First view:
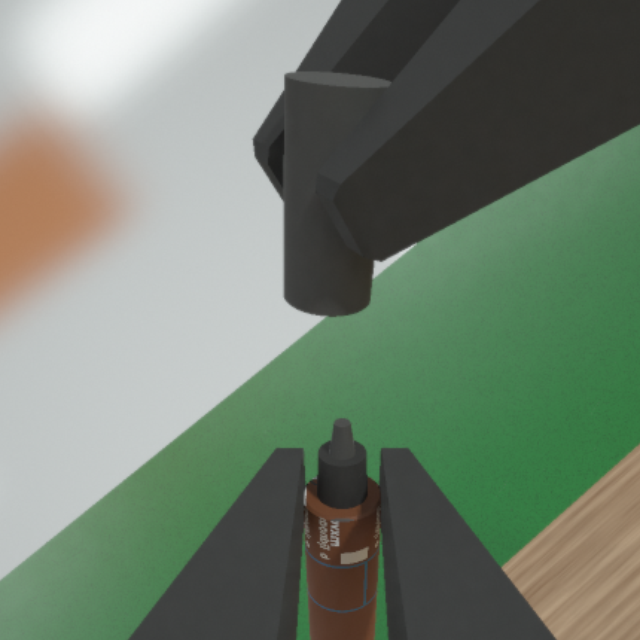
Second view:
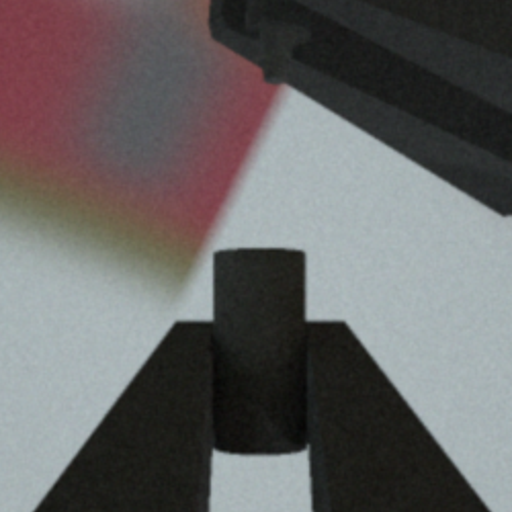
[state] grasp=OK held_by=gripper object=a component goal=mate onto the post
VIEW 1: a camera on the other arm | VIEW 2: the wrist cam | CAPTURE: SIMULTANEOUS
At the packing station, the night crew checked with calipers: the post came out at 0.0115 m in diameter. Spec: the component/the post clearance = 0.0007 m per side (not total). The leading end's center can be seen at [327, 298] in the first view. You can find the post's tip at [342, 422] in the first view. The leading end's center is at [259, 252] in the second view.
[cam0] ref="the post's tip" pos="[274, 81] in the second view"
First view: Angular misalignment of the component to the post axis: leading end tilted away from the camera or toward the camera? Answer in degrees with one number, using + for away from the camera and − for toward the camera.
+4
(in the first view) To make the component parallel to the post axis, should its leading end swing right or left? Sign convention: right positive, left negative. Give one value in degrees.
+4
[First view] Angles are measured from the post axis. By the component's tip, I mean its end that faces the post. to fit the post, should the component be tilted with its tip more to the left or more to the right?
right
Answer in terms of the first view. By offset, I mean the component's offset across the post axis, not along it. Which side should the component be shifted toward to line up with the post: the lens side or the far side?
the far side
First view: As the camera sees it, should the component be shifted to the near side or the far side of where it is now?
the far side
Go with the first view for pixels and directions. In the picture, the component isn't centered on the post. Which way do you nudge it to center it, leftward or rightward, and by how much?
Rightward, 2.7 mm
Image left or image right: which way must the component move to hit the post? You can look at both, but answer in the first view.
Image right
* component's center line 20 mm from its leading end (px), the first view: [334, 172]
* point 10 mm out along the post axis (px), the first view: [342, 378]
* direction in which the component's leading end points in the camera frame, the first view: [-0.07, 0.76, 0.64]
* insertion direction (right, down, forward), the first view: [0.00, 0.81, 0.59]
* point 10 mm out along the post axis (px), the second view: [268, 145]
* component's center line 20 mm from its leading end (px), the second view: [260, 376]
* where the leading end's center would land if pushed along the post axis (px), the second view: [274, 87]
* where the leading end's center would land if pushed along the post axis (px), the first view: [329, 427]
